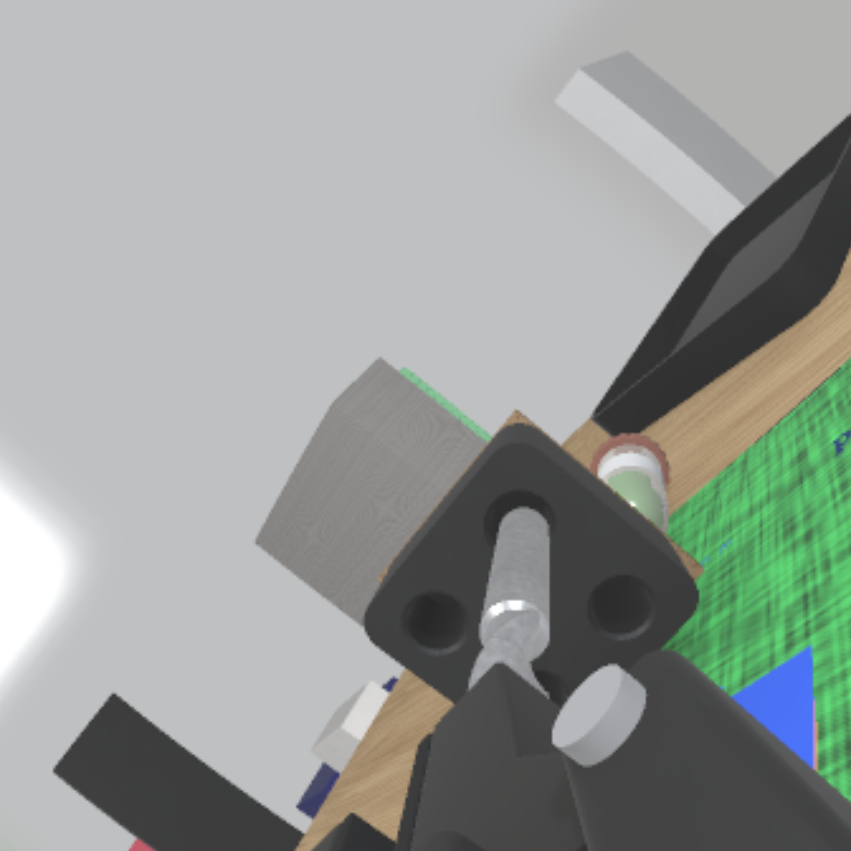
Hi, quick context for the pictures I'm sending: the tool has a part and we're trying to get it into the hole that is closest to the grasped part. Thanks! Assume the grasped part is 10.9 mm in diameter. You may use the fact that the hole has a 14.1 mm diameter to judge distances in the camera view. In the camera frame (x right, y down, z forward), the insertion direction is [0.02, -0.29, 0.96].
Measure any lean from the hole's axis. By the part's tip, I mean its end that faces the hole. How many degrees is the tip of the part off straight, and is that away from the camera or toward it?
1.8°, toward the camera

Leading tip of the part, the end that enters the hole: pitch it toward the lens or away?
Away

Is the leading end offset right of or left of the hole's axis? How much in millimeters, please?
Right, 1.0 mm

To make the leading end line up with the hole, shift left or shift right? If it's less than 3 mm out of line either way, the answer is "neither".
neither

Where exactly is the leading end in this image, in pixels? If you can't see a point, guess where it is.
[524, 530]

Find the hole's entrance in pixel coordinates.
[519, 525]

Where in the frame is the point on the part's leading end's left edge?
[504, 529]

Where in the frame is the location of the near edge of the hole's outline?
[520, 494]

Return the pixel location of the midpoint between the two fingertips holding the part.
[481, 845]

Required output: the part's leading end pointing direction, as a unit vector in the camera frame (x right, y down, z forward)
[0.04, -0.32, 0.95]

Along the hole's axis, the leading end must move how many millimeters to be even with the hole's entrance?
Can't tell exactly from nearly end-on: probably 0 to 9 mm. A side view would settle it.

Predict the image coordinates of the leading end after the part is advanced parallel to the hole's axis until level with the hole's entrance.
[524, 528]

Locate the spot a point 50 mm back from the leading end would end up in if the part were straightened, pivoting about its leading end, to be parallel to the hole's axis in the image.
[522, 614]
